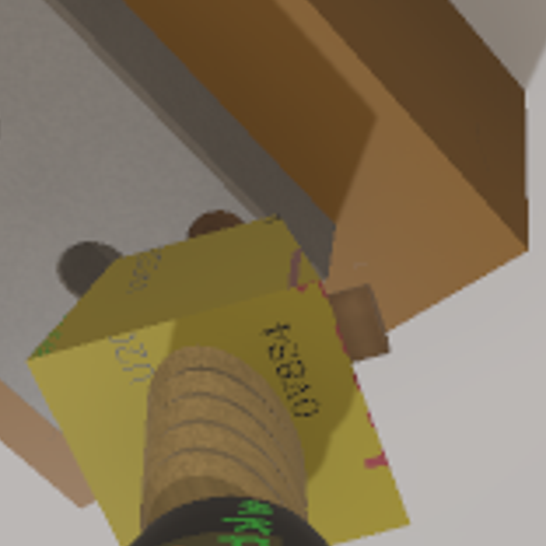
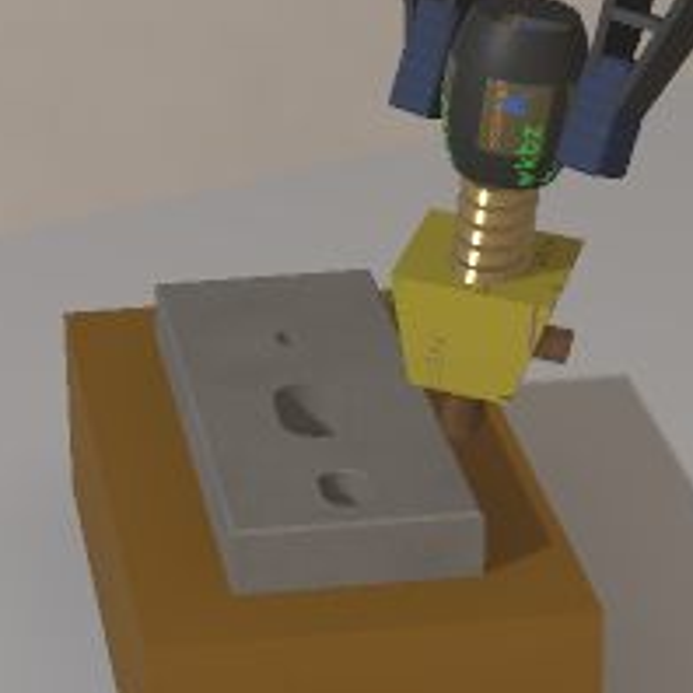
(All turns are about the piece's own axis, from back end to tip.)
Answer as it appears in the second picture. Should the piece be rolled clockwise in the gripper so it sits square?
yes
